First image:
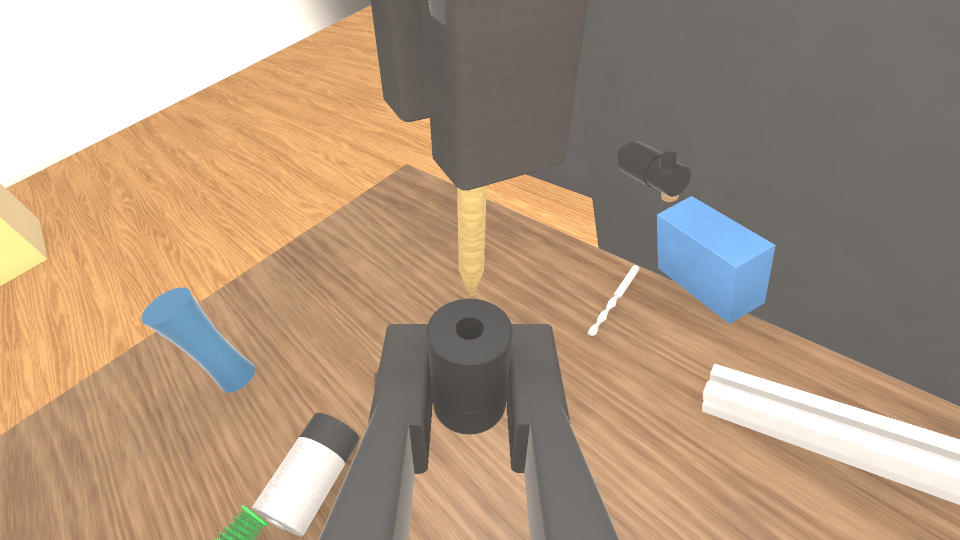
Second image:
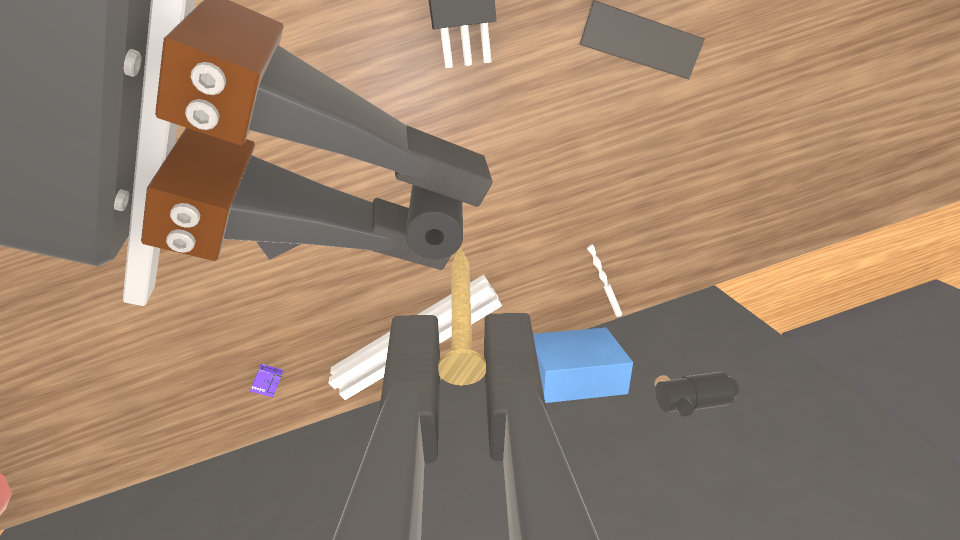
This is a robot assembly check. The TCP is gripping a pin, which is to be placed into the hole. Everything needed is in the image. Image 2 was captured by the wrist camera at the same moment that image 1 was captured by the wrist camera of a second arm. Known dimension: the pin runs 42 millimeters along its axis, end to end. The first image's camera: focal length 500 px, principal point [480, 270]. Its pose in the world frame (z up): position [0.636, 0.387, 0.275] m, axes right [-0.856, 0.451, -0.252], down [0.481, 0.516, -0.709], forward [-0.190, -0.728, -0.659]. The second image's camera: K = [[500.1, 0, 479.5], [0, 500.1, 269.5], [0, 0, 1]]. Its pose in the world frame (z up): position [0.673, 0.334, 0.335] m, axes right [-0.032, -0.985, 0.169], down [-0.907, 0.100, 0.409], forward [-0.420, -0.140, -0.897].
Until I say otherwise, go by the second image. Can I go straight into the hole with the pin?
Not yet. Shift the pin 6.9 mm left and 3.4 mm towards the camera. Then slide it straight in.

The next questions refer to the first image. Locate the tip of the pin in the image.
[471, 295]

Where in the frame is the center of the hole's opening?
[469, 328]

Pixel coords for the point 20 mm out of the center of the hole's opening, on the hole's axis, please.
[469, 243]

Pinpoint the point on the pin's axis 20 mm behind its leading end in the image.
[471, 209]

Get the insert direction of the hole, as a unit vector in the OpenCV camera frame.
[-0.01, 0.73, 0.69]

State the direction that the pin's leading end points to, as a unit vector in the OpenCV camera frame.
[-0.01, 0.73, 0.69]

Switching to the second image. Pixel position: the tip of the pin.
[460, 249]

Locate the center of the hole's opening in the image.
[434, 237]

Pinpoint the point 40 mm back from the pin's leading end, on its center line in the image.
[462, 361]

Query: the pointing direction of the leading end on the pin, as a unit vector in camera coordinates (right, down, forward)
[-0.04, -0.62, 0.79]

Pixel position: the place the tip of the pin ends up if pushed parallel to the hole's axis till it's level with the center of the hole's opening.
[460, 247]

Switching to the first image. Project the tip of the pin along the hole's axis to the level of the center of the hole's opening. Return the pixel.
[471, 297]

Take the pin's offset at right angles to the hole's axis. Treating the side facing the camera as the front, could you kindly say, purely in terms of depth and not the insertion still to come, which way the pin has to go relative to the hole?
Toward the front
